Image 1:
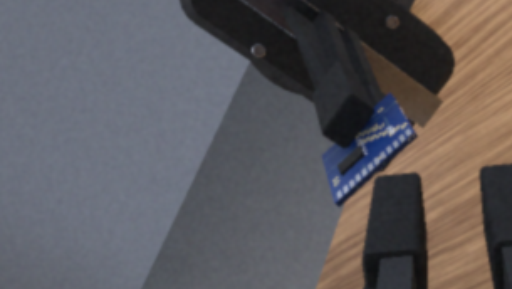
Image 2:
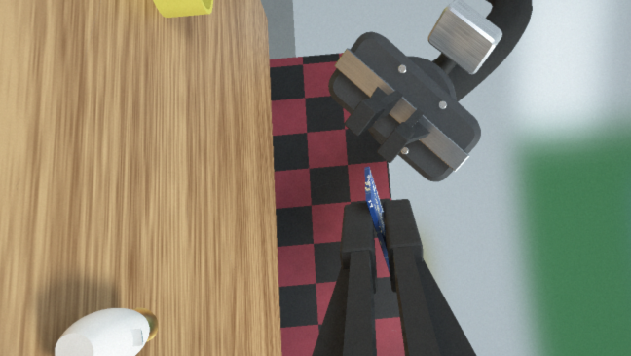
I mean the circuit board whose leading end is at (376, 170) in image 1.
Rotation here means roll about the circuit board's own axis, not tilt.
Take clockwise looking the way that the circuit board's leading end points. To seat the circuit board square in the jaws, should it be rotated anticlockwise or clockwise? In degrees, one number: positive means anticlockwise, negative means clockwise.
-11
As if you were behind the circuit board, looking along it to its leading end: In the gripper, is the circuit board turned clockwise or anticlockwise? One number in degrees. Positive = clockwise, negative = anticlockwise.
-11
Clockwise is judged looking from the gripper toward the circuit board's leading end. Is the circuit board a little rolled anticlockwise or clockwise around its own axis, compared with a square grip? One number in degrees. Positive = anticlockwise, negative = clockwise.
11
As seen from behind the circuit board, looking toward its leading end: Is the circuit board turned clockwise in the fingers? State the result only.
No
